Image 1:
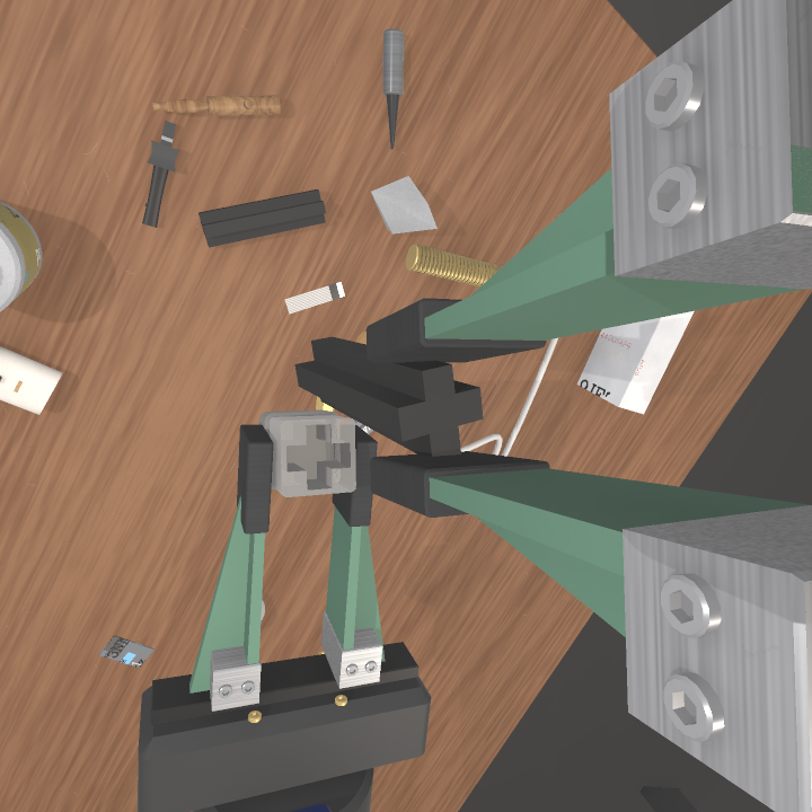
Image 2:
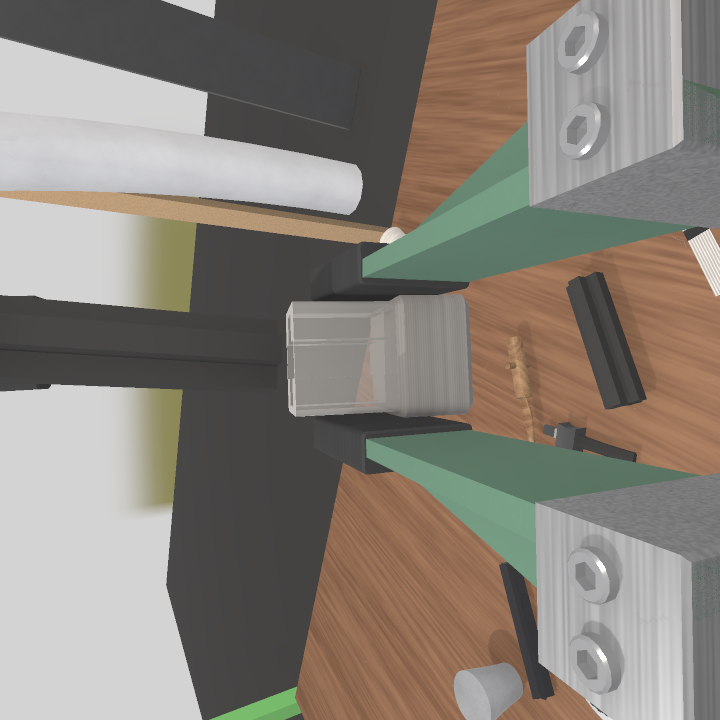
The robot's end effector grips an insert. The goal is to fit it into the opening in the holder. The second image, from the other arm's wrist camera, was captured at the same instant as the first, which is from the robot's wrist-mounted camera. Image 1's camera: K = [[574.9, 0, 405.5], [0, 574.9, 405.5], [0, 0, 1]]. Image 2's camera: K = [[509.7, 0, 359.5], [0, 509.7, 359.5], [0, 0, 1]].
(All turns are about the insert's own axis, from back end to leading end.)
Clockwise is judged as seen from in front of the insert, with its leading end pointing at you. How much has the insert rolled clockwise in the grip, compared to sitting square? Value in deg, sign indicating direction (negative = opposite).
+12
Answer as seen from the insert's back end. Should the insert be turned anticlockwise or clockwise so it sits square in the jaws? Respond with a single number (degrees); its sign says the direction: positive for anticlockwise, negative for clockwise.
-12
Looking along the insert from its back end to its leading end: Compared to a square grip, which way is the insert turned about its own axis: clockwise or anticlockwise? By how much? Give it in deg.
12 degrees anticlockwise
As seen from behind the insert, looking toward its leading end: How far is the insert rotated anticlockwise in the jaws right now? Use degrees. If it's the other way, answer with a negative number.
+12
